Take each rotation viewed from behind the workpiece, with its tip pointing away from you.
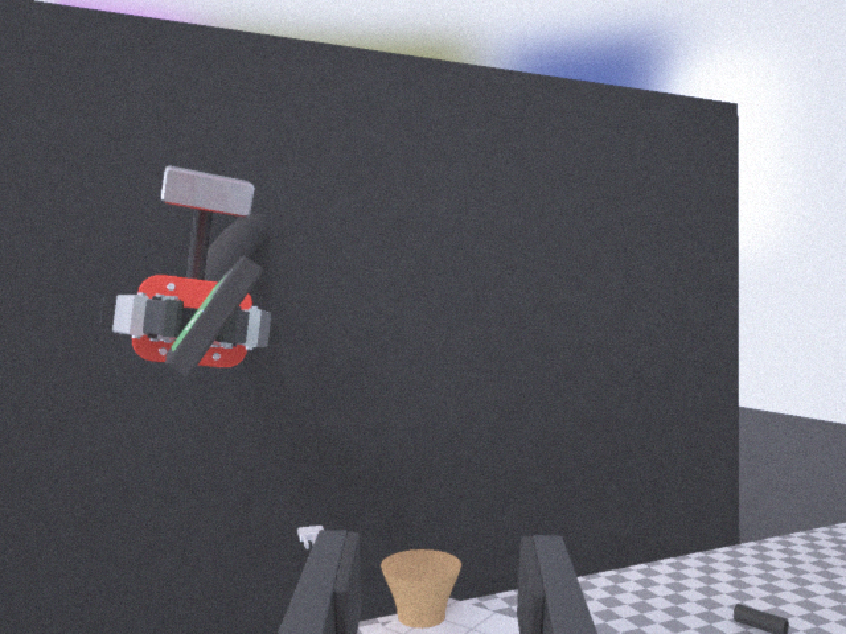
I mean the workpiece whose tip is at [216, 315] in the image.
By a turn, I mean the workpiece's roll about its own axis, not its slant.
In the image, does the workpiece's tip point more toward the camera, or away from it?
toward
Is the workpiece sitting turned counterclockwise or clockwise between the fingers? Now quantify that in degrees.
27° counterclockwise
